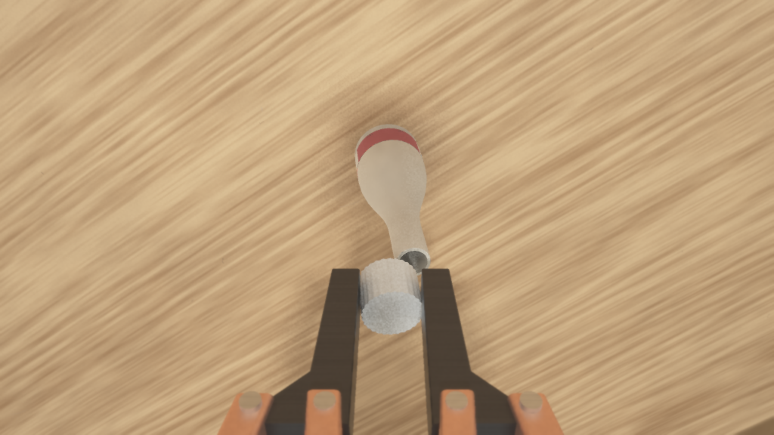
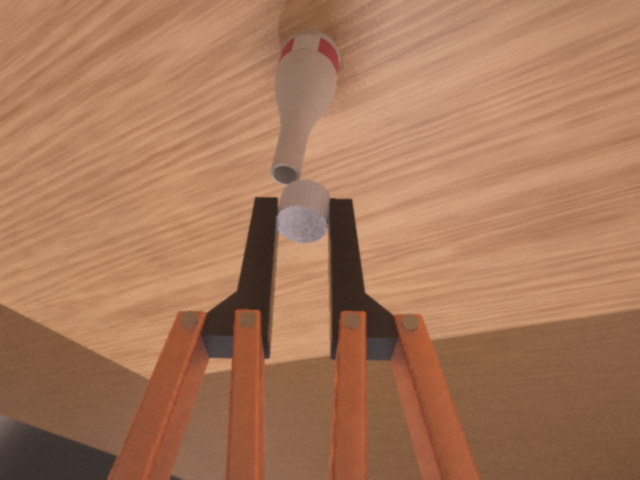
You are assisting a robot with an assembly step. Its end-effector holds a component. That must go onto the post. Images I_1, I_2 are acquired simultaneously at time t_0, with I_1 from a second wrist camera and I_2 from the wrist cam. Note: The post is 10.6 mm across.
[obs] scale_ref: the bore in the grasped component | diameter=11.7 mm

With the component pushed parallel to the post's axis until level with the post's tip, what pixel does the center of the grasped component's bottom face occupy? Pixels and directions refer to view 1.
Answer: [384, 261]
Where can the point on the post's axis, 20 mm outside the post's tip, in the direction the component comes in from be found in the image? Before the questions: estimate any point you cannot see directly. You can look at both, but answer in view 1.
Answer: [423, 306]
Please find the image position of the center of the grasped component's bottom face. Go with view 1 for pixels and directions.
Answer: [387, 280]
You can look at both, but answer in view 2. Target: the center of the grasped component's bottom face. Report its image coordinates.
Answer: [306, 198]
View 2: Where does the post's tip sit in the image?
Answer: [285, 175]
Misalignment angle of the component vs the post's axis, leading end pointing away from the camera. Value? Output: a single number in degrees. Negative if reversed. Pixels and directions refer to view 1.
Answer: -6.3
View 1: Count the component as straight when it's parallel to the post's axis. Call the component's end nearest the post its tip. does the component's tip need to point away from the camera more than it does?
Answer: yes
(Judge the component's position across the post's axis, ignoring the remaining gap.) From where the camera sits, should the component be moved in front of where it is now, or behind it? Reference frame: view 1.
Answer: behind
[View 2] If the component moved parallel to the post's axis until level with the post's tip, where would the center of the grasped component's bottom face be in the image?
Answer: [309, 180]
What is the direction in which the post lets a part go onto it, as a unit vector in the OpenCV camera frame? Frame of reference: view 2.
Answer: [0.11, -0.79, 0.61]
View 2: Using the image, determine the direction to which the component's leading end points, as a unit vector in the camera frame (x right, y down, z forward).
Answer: [0.11, -0.71, 0.69]
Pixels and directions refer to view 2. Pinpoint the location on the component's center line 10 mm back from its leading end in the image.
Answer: [302, 219]
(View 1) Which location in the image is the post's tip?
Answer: [413, 262]
